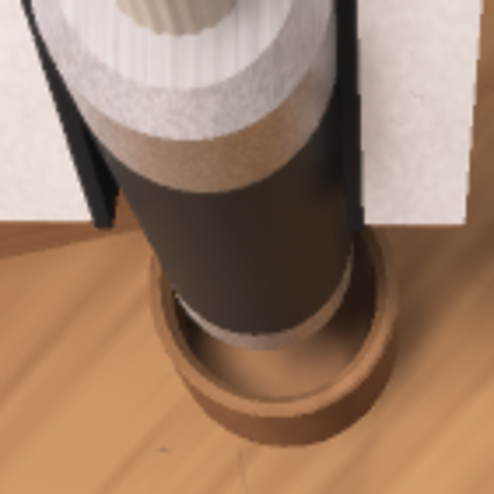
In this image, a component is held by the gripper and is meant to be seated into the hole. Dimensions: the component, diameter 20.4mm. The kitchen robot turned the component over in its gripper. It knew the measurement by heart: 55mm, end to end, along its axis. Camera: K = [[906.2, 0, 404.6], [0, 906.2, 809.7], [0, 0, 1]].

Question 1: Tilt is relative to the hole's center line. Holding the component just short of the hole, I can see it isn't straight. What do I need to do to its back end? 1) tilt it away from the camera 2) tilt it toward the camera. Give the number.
1
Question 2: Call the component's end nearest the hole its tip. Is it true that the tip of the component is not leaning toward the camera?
Yes
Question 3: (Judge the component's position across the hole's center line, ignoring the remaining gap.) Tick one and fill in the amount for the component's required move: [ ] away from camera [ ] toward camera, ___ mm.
Toward camera, 0.9 mm
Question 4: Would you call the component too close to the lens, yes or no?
No
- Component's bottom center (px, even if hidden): (262, 260)
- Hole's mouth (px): (273, 286)
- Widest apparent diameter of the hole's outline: 216 px
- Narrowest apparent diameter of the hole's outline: 206 px
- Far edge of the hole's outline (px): (245, 181)
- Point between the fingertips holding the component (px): (235, 172)
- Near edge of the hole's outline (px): (301, 389)
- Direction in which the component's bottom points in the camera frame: [-0.02, -0.13, 0.99]
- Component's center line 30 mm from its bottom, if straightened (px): (207, 59)
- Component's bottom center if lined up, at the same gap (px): (268, 267)
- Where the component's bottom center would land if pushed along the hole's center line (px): (267, 279)
